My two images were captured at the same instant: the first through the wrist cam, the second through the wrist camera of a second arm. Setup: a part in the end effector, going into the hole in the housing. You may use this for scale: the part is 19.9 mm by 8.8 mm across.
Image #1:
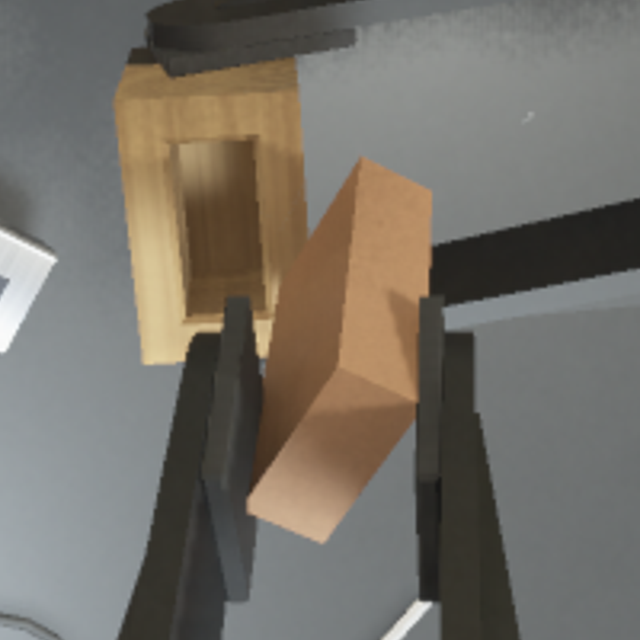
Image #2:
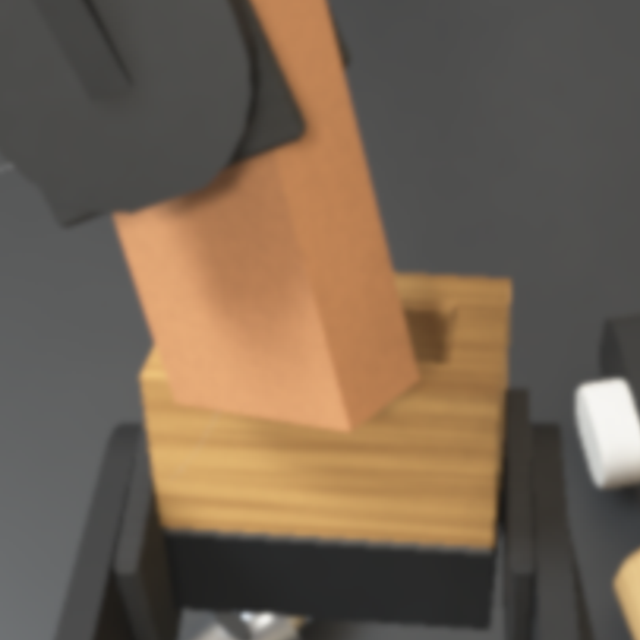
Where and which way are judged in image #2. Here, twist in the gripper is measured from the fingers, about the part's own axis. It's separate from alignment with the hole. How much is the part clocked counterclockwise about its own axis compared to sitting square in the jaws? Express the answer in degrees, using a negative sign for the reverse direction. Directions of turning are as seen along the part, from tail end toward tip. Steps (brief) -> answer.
Across its tip, its midline runs from [258, 416] to [328, 367]
Square in the fingers, that would run from [283, 416] to [304, 367]
So it's rolled about 31° clockwise
So: -31
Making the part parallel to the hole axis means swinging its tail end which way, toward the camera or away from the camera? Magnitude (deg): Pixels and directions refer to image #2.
10° toward
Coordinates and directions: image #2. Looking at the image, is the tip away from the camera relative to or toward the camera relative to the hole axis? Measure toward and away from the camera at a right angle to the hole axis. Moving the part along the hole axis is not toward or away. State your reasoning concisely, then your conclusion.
Image #2: tip at [294, 391], hole at [335, 325]
Image #1: tip at [353, 240], hole at [218, 232]
Let g be the gap along the axis, d the offset away from image #2's camera, and s the offset to the right in image #2
s ≈ -3.8 mm
In image #2 it looks -5.3 mm out along the axis: 0.85 g + 0.53 d + 0.01 s = -5.3
In image #1 it looks 14.9 mm across the axis (right is positive): -0.95 d - 0.32 s = 14.9
Solving: g = 2.8 mm, d = -14.4 mm
So: Toward
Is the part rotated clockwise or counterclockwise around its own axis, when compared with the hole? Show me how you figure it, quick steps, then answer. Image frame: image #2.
Across its tip, its midline runs from [258, 416] to [328, 367]
Matched to the hole, that would run from [283, 416] to [304, 368]
So it's rolled about 31° clockwise
So: Clockwise
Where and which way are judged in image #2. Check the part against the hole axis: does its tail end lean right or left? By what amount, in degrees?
12° left
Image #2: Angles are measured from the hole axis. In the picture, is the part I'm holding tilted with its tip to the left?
No
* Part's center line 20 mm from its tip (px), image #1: [341, 348]
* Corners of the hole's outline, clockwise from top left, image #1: [168, 146], [253, 141], [266, 313], [185, 318]
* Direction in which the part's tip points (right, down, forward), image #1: [0.02, -0.60, 0.80]
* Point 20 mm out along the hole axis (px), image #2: [327, 121]
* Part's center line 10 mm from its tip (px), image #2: [262, 279]
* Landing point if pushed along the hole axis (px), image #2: [296, 419]
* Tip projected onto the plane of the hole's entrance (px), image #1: [351, 232]
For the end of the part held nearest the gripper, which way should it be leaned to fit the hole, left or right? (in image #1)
right
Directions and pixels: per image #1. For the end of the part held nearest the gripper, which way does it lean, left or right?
left
